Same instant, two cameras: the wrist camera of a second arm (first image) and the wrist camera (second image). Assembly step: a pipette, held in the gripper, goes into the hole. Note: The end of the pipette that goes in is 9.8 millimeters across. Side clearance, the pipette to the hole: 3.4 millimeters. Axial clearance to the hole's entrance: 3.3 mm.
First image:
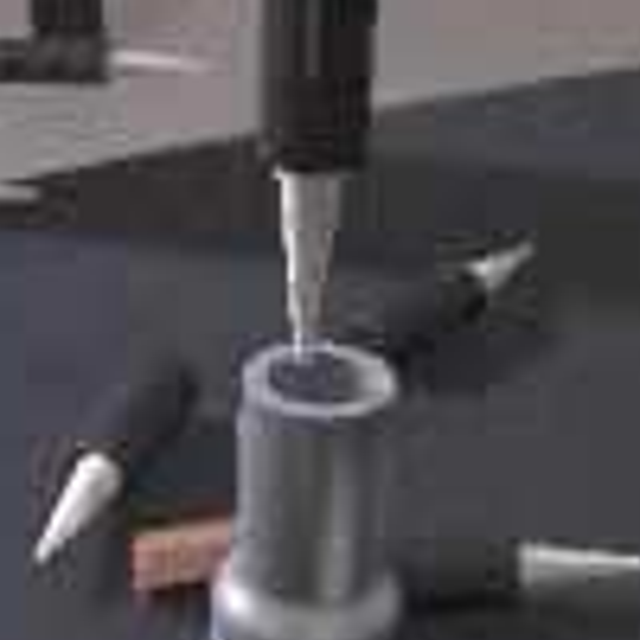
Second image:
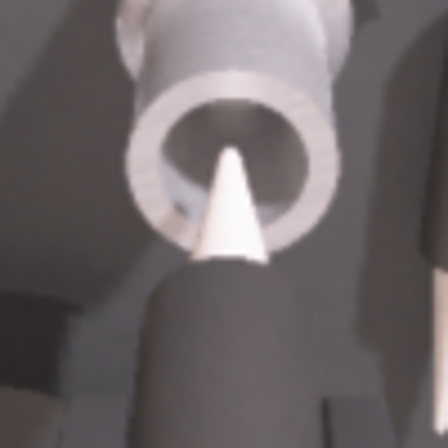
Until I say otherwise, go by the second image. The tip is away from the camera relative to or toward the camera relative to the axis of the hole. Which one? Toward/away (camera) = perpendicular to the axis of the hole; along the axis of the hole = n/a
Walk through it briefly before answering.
The second image: tip at (229, 158), hole at (232, 166)
The first image: tip at (303, 361), hole at (319, 378)
Let g be the gap along the axis, d the offset away from the second image's camera, and s the offset to the right in the second image
s ≈ -0.4 mm
In the second image it looks -0.9 mm out along the axis: 0.46 g + 0.89 d = -0.9
In the first image it looks 2.4 mm out along the axis: 0.87 g + 0.11 d + 0.47 s = 2.4
Solving: g = 3.3 mm, d = -2.7 mm
Final answer: Toward
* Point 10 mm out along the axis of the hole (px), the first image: (322, 320)
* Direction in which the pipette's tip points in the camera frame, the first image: [0.01, 0.79, 0.61]
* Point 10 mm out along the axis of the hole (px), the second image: (232, 210)
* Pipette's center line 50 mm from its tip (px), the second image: (227, 443)
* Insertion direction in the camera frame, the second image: [0.01, -0.39, 0.92]
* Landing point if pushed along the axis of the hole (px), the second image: (229, 144)
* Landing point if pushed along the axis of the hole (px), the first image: (302, 380)
